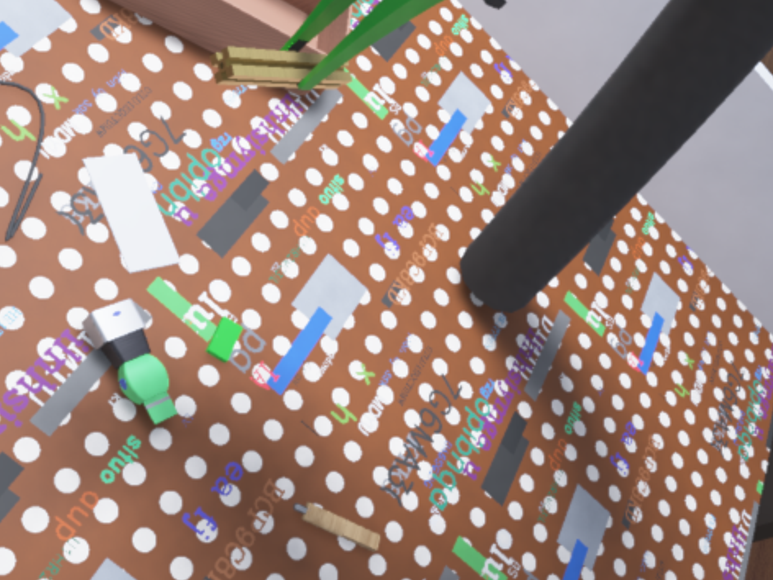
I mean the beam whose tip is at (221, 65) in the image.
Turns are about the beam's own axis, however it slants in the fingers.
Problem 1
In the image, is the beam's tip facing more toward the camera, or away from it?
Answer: toward
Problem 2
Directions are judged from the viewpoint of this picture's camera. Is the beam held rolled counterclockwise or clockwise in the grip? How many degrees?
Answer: clockwise, 20°
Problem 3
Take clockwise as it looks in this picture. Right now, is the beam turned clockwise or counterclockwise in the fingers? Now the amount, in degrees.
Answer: clockwise, 20°
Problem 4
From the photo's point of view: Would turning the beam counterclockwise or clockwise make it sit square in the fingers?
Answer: counterclockwise
